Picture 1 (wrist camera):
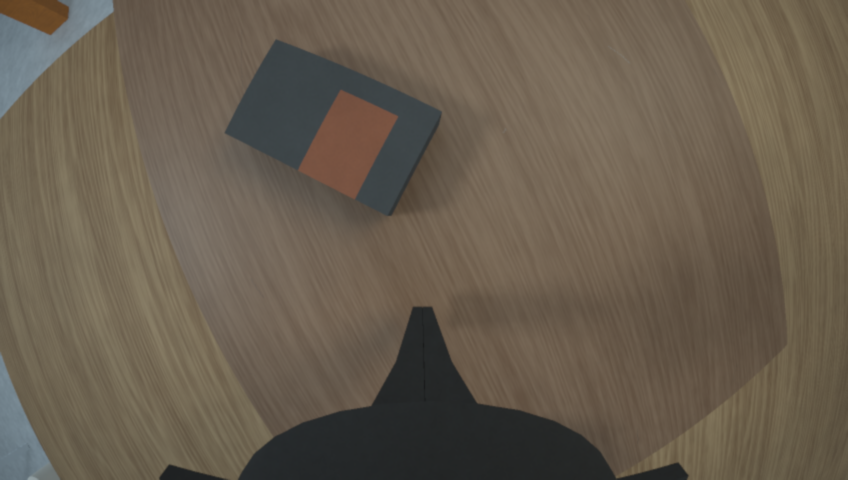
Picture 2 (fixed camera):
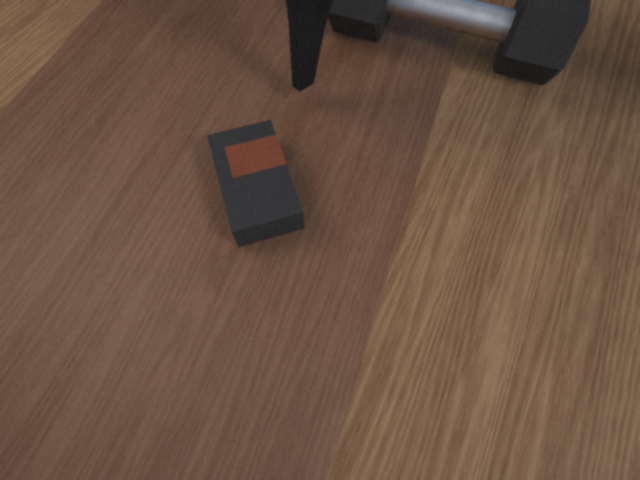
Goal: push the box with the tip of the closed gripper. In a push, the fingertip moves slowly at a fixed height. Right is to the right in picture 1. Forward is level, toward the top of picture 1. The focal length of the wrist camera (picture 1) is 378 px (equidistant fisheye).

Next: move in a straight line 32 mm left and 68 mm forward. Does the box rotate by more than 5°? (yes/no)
yes
